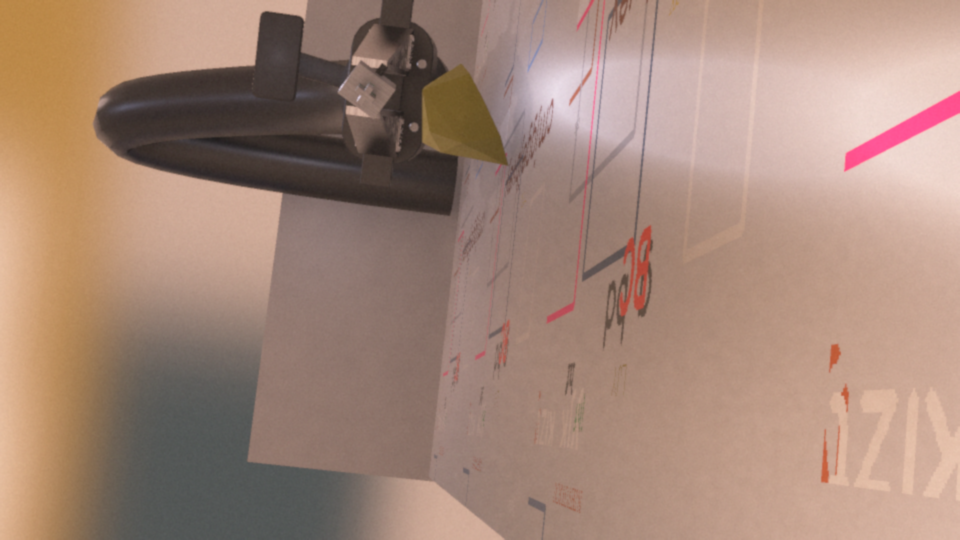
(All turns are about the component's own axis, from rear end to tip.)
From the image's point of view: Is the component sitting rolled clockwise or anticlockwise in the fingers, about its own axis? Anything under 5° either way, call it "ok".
Clockwise
